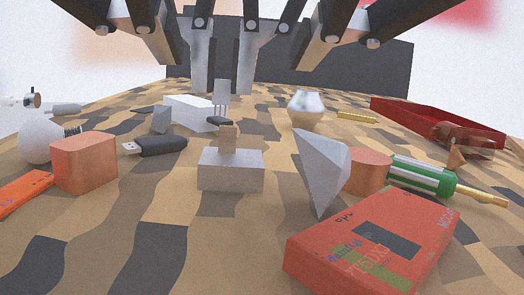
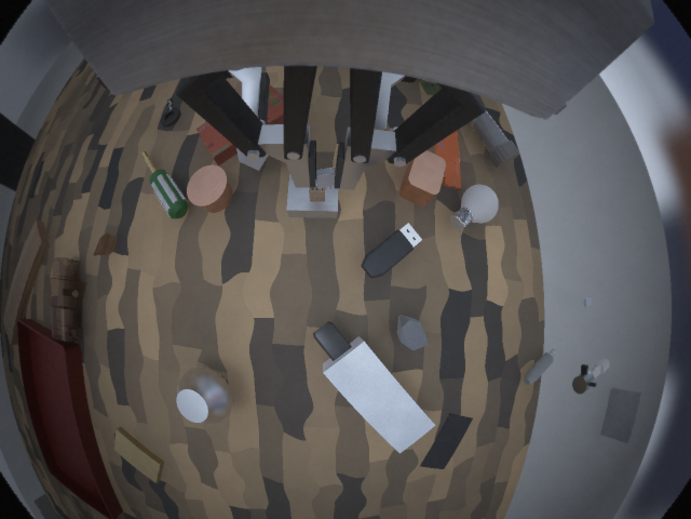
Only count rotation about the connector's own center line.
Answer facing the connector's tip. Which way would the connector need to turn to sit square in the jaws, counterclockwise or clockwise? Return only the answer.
counterclockwise
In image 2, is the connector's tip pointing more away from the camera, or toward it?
away
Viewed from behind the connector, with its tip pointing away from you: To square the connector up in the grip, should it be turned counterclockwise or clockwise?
clockwise
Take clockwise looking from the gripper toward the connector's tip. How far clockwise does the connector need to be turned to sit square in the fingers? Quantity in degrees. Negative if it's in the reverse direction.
14.5
